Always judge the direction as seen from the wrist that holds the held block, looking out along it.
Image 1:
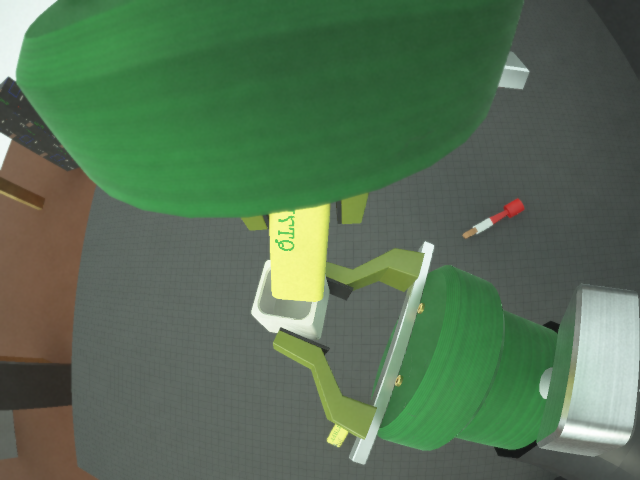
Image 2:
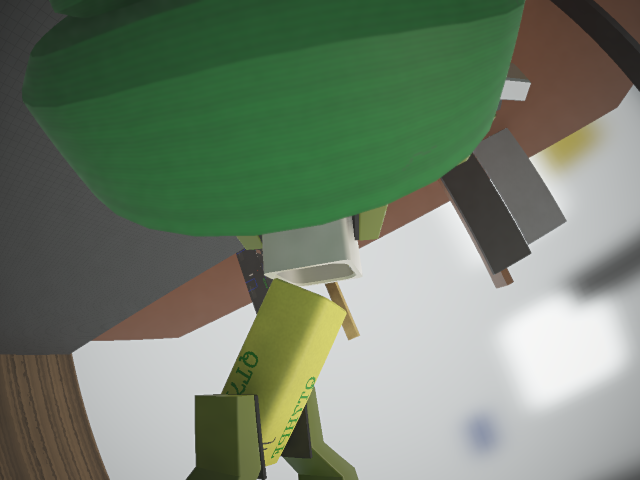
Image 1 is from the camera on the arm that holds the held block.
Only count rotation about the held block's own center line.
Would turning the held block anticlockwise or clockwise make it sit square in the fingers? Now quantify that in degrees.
3° anticlockwise
